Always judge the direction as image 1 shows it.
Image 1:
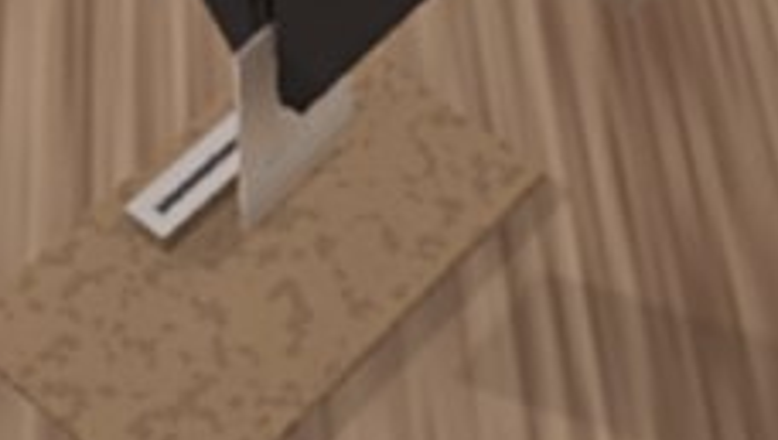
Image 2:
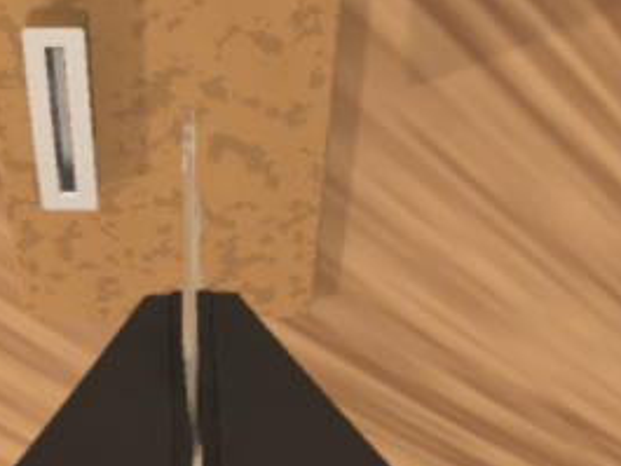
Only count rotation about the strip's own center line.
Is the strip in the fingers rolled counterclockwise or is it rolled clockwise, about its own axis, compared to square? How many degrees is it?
0 deg
